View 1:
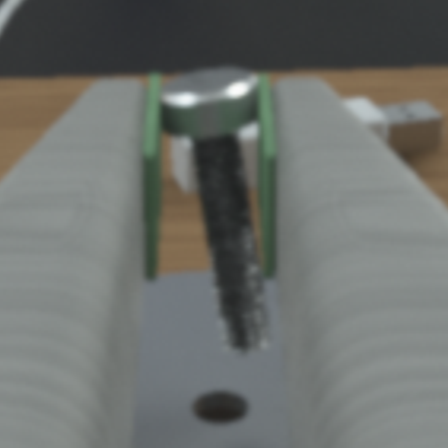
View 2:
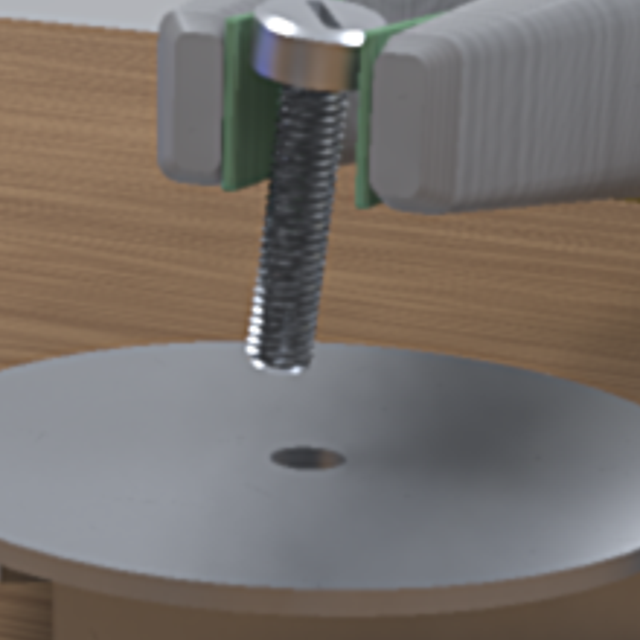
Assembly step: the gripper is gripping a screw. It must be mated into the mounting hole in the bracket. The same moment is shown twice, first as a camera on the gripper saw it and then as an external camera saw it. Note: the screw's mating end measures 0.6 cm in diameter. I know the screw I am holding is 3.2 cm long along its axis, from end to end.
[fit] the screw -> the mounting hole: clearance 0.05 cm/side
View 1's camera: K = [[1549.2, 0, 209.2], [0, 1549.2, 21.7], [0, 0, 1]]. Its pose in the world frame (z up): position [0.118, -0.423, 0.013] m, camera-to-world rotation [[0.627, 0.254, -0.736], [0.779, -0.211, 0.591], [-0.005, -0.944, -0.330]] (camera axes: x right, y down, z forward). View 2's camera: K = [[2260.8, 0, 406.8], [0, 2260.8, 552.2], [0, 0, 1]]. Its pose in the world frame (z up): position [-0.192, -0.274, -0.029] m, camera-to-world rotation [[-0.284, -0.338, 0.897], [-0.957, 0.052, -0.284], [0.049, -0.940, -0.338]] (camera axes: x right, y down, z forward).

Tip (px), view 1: (247, 343)
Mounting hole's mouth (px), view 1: (220, 407)
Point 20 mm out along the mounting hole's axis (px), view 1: (220, 254)
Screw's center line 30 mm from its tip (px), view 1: (207, 95)
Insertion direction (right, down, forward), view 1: [0.00, 0.94, 0.33]
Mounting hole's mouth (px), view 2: (307, 458)
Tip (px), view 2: (279, 360)
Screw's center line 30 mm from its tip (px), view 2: (321, 32)
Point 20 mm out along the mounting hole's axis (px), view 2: (315, 239)
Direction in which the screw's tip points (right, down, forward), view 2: [-0.14, 0.87, 0.48]
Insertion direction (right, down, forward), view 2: [-0.05, 0.94, 0.34]
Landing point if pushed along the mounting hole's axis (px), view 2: (276, 452)
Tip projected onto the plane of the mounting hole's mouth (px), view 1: (247, 407)
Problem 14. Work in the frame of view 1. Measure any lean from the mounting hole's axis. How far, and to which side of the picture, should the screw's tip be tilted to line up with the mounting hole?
9° to the left
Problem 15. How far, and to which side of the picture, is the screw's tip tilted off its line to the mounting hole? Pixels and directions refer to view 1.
9° to the right
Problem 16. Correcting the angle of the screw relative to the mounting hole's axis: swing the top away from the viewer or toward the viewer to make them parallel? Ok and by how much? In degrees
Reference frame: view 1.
Toward, 6 degrees
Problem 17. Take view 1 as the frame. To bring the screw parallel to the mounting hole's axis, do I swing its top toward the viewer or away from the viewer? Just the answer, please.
Toward
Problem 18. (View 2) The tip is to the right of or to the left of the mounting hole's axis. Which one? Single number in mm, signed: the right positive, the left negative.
-2.9
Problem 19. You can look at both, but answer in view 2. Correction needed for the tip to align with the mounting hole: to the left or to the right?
Right
